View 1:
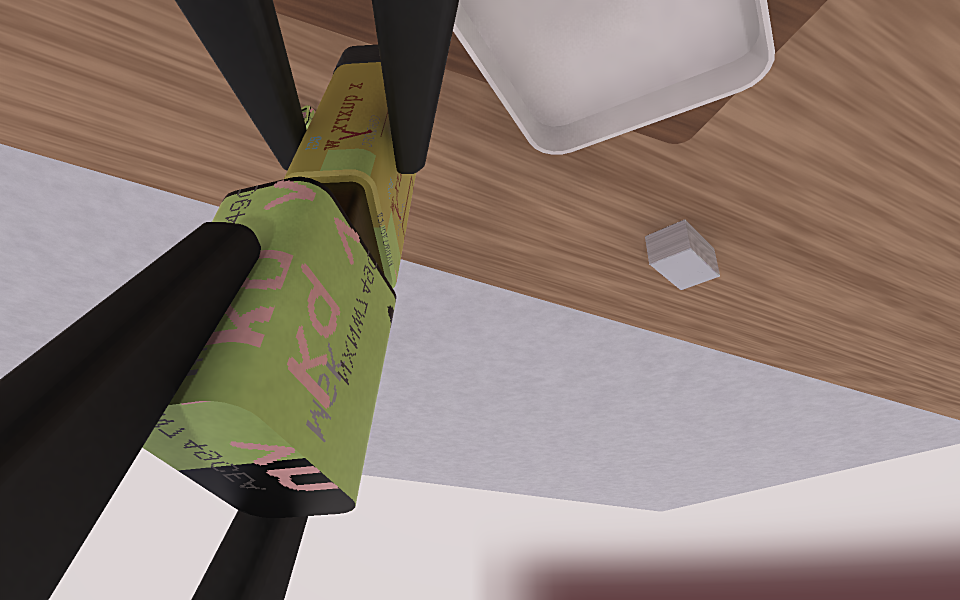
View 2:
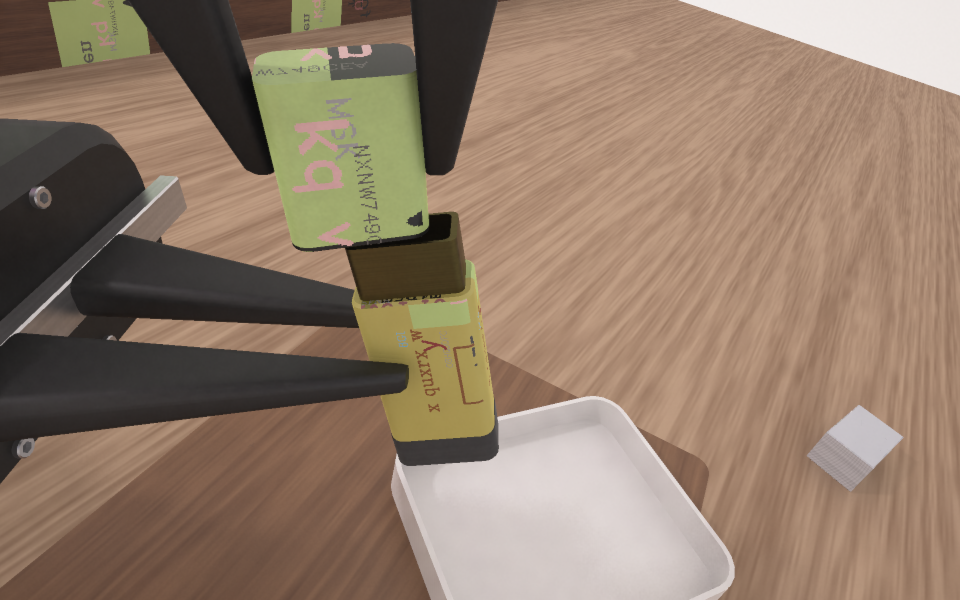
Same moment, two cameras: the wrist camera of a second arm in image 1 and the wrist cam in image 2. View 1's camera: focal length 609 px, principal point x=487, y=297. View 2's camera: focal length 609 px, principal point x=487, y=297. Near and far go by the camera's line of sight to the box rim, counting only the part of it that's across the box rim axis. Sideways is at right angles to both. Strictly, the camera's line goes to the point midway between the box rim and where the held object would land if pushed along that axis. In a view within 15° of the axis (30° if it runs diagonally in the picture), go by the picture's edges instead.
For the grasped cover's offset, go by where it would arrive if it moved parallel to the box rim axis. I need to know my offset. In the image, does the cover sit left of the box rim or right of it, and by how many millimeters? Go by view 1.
Left of it, 2.8 mm
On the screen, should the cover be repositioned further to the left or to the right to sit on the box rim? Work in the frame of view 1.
It should be repositioned further to the right.
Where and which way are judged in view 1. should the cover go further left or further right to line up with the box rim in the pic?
further right
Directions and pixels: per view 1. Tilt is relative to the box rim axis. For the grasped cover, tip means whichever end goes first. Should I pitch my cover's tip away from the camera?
Yes.
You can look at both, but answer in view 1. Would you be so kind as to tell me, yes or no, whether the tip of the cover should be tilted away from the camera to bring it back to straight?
Yes
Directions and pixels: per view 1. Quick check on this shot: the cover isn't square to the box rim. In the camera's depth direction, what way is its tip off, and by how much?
Toward the camera, 7°
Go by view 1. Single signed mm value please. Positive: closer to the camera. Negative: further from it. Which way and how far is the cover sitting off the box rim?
7.3
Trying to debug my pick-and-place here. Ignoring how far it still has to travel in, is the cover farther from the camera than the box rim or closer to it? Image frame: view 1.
Closer
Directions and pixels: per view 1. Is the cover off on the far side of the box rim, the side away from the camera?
No
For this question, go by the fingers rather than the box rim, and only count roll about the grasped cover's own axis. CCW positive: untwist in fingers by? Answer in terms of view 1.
-13°
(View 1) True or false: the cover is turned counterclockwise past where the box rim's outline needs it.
True
